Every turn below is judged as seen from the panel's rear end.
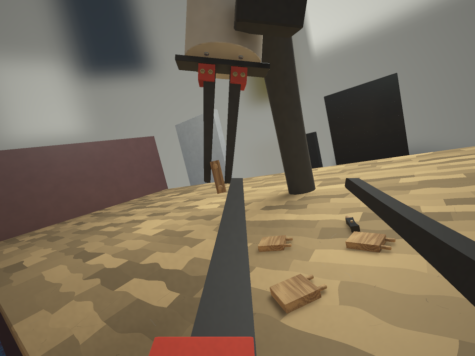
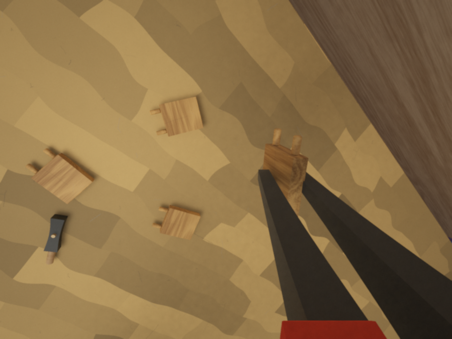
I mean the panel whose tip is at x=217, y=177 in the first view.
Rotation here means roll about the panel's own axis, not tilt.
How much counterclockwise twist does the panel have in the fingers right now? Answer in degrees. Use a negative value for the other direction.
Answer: -16
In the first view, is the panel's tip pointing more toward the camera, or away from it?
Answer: toward
